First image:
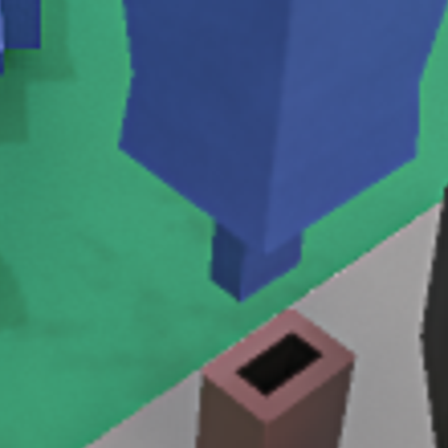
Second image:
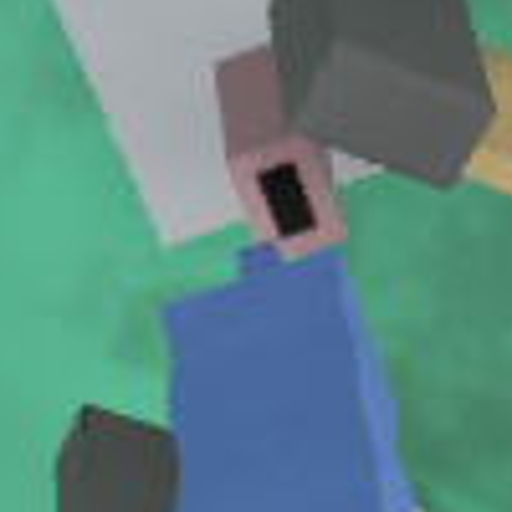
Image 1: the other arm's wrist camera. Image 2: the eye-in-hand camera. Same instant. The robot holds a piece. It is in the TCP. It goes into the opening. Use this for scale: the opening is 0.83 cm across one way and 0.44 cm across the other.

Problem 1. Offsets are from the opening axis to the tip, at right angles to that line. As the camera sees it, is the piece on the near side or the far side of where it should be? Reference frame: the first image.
the far side
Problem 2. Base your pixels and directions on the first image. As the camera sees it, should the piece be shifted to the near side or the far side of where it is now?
the near side
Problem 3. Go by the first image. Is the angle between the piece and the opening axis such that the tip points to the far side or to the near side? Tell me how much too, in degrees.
0.0°
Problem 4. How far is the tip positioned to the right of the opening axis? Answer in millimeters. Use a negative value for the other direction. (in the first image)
-3.4
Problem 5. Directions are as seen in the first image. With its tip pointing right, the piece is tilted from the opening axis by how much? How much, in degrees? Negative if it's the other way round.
0.0
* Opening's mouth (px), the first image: (279, 363)
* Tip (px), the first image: (254, 272)
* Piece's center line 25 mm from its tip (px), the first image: (278, 57)
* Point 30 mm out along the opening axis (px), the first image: (311, 124)
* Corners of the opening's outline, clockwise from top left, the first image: (233, 372), (292, 330), (324, 354), (266, 397)
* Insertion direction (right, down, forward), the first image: [-0.04, 0.69, 0.73]
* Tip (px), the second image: (267, 275)
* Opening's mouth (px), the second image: (286, 200)
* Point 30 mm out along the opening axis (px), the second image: (314, 364)
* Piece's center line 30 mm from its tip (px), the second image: (293, 451)
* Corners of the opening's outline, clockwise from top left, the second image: (253, 173), (293, 159), (319, 226), (280, 240)
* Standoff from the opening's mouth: 10.6 mm
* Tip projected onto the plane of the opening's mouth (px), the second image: (259, 220)
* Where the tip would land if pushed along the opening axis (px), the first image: (246, 349)
